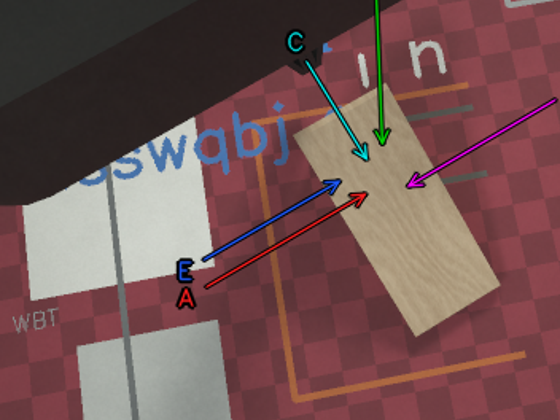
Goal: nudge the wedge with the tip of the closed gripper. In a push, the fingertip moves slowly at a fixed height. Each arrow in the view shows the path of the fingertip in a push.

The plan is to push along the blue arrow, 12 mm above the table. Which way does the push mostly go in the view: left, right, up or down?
right

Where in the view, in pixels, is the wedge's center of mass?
[387, 193]

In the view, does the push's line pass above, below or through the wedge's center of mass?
Above it

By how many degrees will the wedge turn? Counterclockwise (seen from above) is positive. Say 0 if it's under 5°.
-12
